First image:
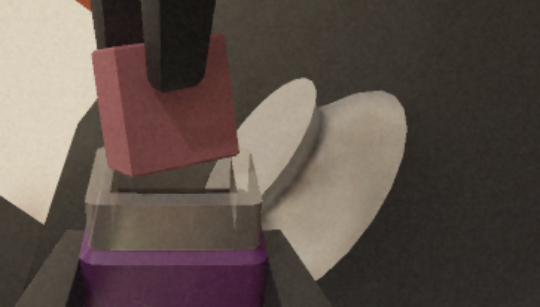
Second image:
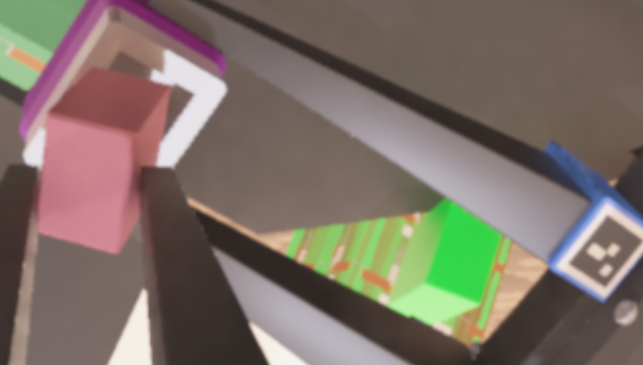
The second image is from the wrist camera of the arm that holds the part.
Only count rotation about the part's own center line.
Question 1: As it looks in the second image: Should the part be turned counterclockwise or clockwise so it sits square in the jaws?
Counterclockwise
